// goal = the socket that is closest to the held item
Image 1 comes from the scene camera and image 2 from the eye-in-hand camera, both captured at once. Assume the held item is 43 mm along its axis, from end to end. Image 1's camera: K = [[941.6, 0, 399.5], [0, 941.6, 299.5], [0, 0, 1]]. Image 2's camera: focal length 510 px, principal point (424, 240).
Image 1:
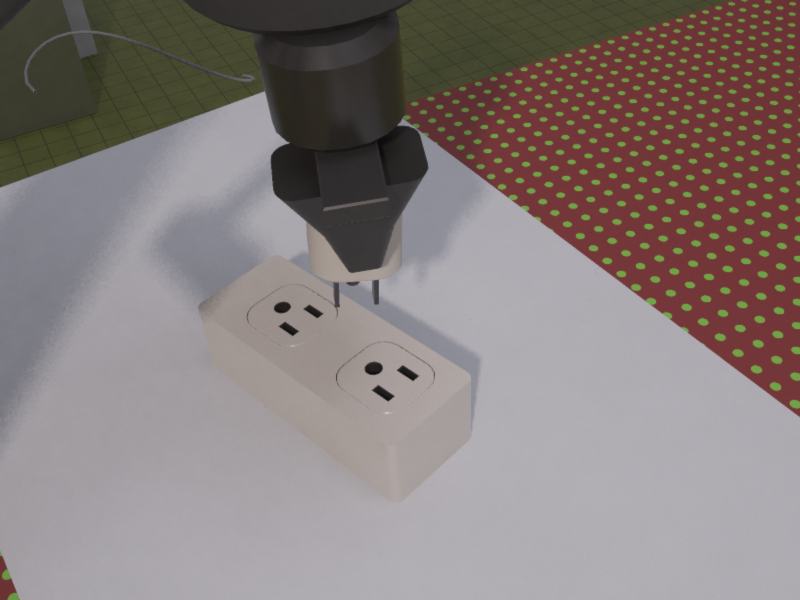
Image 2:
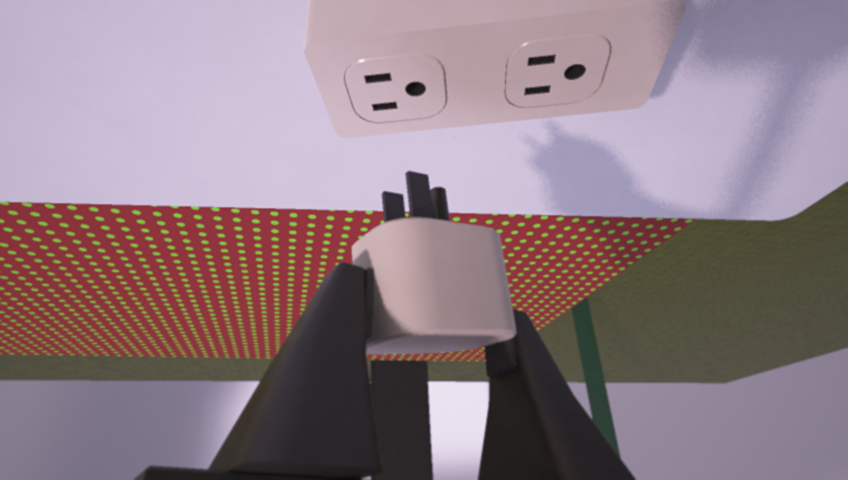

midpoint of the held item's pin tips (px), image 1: (354, 292)
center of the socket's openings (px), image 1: (385, 376)
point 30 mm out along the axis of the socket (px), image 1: (379, 315)
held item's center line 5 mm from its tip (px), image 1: (354, 279)
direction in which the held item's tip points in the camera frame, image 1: [-0.01, 0.82, 0.57]
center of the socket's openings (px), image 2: (397, 91)
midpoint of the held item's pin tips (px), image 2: (419, 186)
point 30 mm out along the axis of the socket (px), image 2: (399, 168)
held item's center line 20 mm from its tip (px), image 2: (428, 254)
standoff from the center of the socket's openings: 0.040 m
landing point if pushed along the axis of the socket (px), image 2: (414, 78)
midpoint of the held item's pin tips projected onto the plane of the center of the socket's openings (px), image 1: (364, 375)
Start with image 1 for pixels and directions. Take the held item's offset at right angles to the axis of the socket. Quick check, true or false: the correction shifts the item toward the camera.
True
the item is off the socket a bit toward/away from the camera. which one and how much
away, 2 mm
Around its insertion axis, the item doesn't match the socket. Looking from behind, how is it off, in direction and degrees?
Clockwise by 38°
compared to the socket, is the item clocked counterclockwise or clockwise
clockwise
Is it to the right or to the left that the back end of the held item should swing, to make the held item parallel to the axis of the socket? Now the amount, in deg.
4 degrees left
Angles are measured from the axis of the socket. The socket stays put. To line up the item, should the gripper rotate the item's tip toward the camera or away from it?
Rotate the tip 7° away from the camera.
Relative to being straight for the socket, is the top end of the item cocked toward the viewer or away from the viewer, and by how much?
Away from the viewer, 7°
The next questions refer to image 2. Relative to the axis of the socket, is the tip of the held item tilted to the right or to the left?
left
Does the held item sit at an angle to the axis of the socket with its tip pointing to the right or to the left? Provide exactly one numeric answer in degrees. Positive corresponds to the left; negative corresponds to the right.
4
